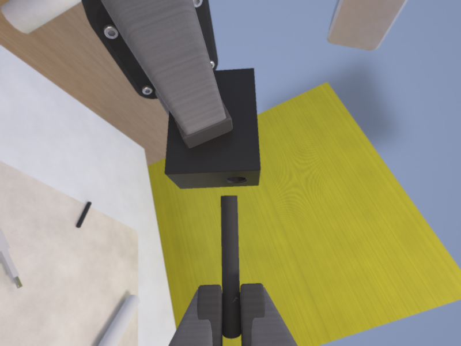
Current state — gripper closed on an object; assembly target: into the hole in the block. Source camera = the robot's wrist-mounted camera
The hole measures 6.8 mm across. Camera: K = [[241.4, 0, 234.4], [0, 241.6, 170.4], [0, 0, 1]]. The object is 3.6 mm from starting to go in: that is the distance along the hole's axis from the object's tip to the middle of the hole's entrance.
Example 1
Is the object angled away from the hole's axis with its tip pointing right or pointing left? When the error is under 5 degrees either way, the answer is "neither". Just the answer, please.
neither

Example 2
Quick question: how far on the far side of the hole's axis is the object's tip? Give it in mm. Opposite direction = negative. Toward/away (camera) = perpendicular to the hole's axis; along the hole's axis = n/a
9

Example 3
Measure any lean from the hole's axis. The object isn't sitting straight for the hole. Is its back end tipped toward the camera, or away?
Away

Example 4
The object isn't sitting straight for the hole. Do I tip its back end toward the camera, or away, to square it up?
Toward

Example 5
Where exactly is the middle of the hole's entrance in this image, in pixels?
[236, 180]

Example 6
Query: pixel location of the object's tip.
[229, 195]

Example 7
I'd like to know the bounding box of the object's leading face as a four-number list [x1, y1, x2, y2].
[220, 195, 237, 196]

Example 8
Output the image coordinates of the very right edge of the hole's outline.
[245, 179]

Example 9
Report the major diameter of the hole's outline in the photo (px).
19 px

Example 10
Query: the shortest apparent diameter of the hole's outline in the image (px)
6 px

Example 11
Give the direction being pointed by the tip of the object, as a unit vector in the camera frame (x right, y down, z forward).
[-0.02, -0.99, 0.16]

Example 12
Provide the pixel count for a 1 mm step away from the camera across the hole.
0.8

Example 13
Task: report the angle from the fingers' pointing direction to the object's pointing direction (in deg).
38 degrees

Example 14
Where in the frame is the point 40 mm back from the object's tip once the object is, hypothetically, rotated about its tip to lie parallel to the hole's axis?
[231, 312]

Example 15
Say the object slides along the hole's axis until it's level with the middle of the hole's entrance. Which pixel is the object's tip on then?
[228, 186]
